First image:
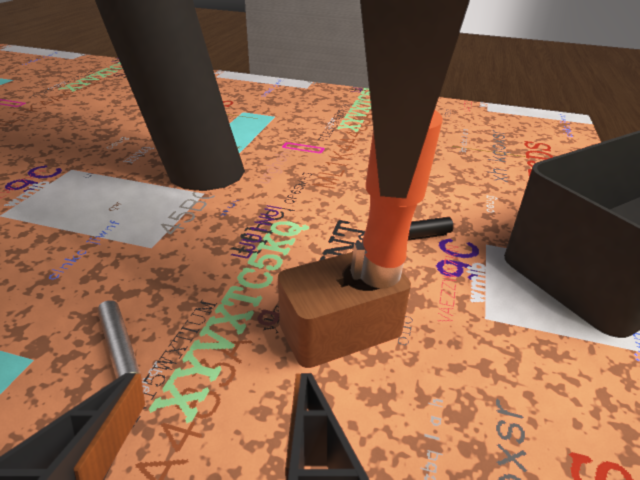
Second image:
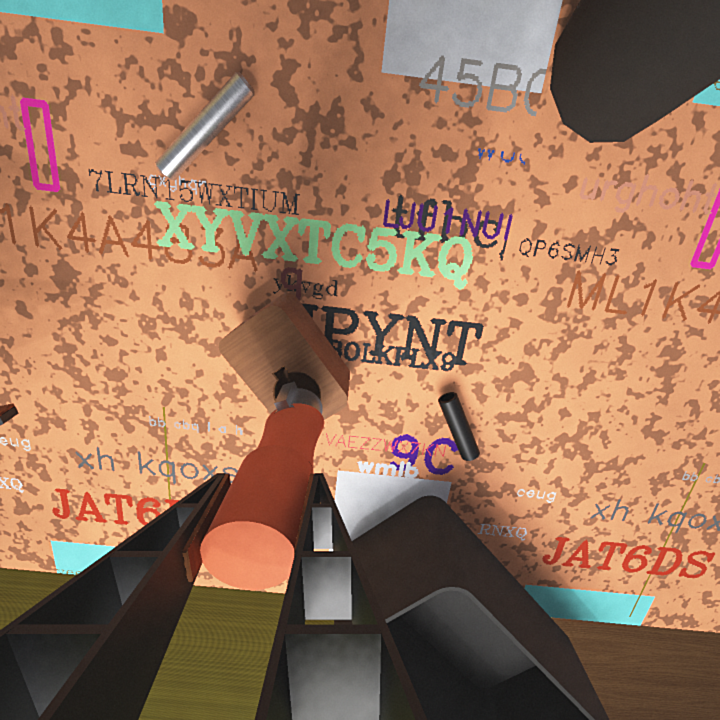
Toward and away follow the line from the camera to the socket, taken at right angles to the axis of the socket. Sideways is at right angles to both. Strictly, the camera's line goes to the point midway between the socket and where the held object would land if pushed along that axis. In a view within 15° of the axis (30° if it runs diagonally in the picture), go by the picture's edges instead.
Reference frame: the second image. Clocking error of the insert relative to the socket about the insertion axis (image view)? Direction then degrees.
CW 14 deg
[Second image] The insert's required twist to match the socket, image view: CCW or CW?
CCW
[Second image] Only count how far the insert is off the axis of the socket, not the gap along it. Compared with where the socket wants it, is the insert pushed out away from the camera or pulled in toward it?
Pushed out
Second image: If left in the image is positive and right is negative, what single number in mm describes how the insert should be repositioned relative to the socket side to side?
+4.2 mm
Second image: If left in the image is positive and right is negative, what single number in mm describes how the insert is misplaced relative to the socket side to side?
-4.2 mm
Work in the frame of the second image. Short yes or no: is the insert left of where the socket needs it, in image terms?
No
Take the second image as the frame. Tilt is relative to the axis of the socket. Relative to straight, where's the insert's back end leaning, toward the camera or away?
It's leaning away from the camera.
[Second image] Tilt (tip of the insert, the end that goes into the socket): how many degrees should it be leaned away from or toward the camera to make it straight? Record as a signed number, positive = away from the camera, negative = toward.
3°
